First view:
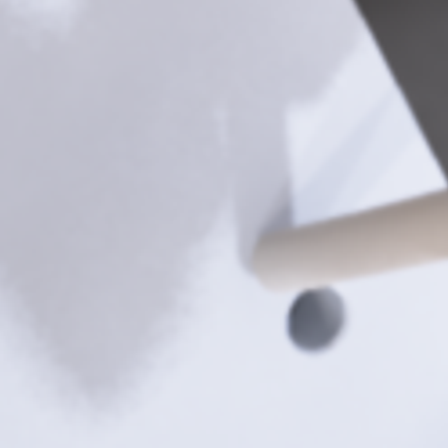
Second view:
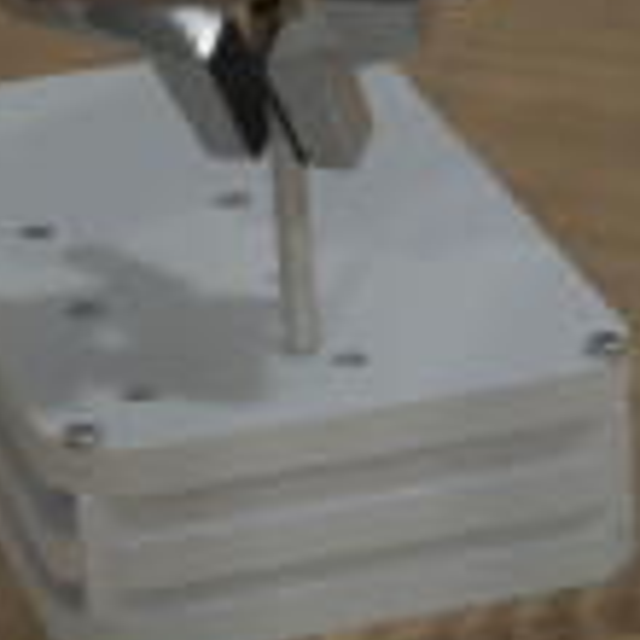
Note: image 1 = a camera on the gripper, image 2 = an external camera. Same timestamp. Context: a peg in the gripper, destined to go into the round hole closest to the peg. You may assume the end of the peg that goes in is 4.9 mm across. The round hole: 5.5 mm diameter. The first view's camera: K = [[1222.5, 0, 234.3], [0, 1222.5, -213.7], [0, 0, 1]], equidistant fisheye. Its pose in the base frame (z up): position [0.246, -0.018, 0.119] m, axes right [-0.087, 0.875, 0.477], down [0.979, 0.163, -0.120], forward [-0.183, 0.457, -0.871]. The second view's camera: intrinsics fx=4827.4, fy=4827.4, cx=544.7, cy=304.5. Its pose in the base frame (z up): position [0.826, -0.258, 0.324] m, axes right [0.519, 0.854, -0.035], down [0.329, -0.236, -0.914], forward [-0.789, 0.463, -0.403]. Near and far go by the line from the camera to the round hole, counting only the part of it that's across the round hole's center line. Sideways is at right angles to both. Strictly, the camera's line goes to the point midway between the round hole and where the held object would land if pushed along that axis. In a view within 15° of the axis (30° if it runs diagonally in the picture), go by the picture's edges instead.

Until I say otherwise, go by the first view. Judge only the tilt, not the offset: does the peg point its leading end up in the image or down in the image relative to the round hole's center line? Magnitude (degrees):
Down, 22°

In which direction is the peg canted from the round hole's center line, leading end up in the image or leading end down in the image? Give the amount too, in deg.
Down, 22°

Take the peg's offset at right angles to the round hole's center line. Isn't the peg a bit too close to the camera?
Yes

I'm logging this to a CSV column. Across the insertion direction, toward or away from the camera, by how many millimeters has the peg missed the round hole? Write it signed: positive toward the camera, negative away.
6.5

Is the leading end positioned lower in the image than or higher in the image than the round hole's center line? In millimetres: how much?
Higher, 2.7 mm

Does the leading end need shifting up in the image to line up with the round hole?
No
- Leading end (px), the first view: [277, 263]
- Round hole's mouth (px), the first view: [319, 318]
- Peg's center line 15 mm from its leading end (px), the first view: [420, 230]
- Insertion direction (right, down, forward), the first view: [-0.48, 0.12, 0.87]
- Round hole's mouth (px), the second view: [349, 357]
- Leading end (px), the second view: [302, 347]
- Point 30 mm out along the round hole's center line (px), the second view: [338, 162]
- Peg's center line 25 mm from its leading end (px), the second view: [288, 173]
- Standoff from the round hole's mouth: 1.1 mm
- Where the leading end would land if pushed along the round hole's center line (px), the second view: [302, 354]
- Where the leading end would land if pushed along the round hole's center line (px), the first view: [270, 260]

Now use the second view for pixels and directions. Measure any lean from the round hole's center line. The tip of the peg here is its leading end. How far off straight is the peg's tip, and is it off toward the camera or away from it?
22°, toward the camera

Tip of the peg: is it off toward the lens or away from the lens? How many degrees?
Toward the lens, 22°
